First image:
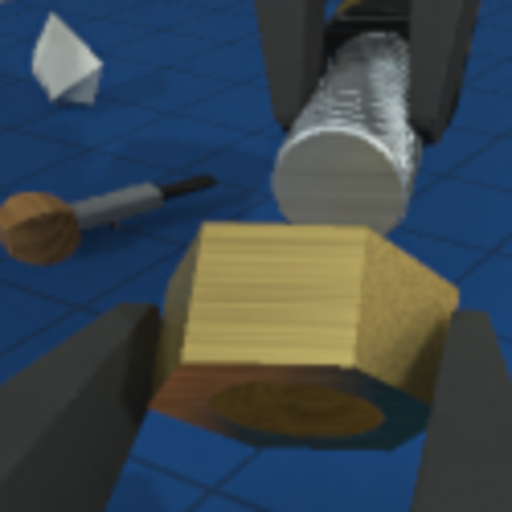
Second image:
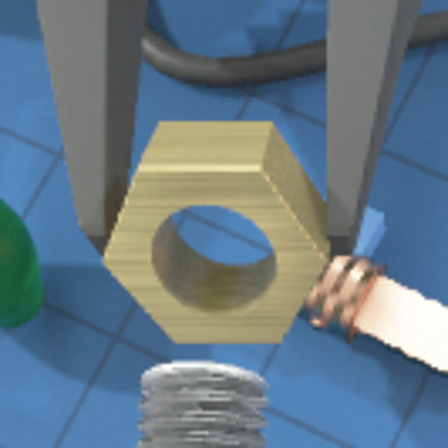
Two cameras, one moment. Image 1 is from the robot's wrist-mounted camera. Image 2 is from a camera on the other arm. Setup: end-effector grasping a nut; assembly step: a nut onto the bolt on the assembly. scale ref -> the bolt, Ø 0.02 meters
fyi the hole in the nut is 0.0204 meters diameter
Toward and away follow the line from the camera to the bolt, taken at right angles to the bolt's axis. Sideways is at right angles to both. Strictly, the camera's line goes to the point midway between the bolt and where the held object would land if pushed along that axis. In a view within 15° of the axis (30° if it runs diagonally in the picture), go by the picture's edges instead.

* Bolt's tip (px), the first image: (339, 191)
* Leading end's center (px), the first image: (312, 284)
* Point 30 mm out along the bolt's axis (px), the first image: (295, 298)
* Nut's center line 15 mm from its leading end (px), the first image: (299, 396)
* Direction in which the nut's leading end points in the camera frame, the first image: [0.04, -0.92, 0.38]
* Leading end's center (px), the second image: (214, 263)
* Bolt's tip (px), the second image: (205, 380)
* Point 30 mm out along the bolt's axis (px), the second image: (212, 201)
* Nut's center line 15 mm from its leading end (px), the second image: (227, 218)
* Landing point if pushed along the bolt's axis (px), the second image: (210, 386)
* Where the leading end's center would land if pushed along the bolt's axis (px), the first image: (341, 212)
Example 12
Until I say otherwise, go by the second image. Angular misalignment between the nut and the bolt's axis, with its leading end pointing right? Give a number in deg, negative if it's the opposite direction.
-7
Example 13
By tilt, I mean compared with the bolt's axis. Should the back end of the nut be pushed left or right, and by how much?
Left, 7°
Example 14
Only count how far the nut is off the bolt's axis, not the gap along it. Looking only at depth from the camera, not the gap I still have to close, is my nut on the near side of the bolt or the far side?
It's on the far side.
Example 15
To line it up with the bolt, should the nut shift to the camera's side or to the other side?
the camera's side
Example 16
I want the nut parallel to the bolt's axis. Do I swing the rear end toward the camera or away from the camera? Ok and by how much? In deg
Toward, 34°
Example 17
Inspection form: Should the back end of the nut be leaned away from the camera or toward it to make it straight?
The back end should be leaned 34° toward the camera.
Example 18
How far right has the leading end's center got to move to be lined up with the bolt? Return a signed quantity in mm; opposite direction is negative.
-1
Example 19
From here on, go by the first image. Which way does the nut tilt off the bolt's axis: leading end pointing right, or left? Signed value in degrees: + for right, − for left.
-13
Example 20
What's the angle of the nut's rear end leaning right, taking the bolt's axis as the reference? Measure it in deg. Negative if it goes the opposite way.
13
